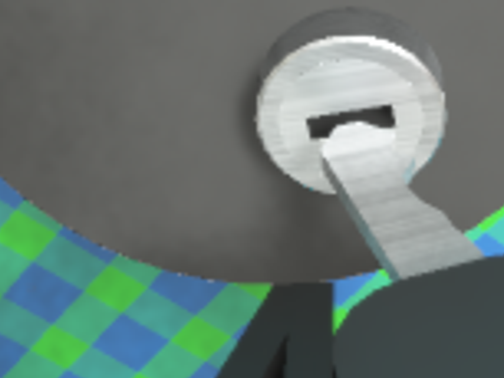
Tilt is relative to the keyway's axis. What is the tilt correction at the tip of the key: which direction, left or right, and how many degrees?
Right, 21°

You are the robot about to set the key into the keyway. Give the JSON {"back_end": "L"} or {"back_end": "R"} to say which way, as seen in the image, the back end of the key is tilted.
{"back_end": "R"}

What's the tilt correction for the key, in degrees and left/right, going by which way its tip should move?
21° right

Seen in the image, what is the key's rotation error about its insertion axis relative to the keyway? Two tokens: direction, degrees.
clockwise 11
